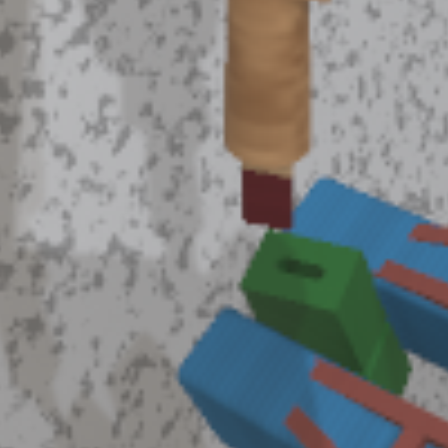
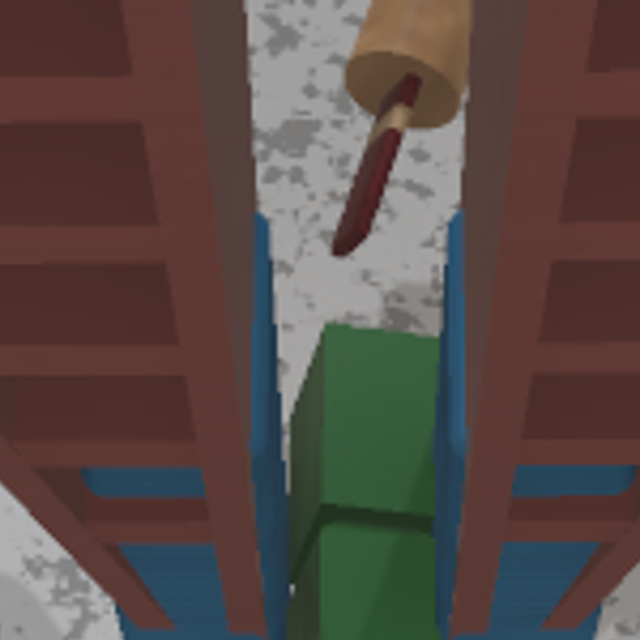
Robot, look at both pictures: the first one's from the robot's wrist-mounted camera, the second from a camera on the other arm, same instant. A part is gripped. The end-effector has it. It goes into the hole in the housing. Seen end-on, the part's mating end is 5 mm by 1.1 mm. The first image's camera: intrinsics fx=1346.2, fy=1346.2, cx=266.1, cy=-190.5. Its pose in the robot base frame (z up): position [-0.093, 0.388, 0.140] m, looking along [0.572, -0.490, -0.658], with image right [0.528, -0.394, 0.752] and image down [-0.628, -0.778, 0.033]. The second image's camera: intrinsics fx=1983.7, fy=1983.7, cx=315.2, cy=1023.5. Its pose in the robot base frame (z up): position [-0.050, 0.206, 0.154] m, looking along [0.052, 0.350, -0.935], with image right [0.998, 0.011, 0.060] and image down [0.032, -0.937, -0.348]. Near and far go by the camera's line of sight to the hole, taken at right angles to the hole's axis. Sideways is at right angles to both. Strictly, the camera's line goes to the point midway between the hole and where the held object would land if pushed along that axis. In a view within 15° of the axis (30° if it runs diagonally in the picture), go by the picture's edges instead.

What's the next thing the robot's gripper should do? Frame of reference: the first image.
Swing the part's tail end 19 degrees to the left and 3 degrees toward the viewer, pivoting on its tip. Turn it 11 degrees clockwise, as seen from its tail end. Move the part 0.9 mm to the right and 0.5 mm away from the viewer. Then push it straight in.

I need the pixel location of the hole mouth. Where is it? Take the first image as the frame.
(300, 268)

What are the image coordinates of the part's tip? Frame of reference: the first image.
(267, 222)

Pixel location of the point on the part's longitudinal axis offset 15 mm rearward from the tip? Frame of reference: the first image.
(267, 100)

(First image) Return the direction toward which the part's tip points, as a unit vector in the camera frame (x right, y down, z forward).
[0.00, 0.89, 0.46]

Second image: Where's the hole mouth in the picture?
(363, 378)

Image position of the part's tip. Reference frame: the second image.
(348, 244)

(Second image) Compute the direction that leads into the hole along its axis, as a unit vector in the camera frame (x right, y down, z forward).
[-0.02, 0.98, -0.22]

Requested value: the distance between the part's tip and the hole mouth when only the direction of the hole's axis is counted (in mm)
9.2

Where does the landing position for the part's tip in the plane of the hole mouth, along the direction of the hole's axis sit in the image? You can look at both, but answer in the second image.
(345, 378)

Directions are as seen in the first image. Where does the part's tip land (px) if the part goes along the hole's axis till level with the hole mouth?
(294, 276)

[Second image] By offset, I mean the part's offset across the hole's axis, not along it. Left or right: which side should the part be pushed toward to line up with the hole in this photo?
right

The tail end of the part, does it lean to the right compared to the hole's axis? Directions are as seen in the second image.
Yes

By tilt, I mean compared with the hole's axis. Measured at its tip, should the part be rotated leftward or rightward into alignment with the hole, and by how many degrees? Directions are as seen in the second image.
Rightward, 18°
